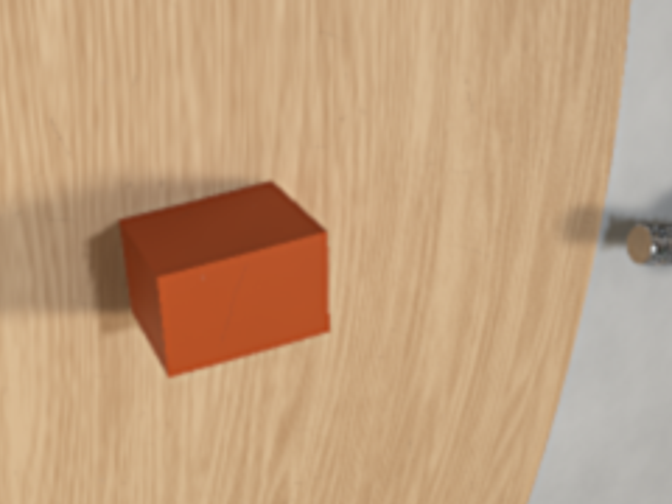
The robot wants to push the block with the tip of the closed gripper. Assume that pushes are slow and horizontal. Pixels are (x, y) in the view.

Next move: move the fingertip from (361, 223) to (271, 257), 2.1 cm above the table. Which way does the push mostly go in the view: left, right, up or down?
left

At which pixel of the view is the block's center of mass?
(224, 274)

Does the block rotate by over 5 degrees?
No
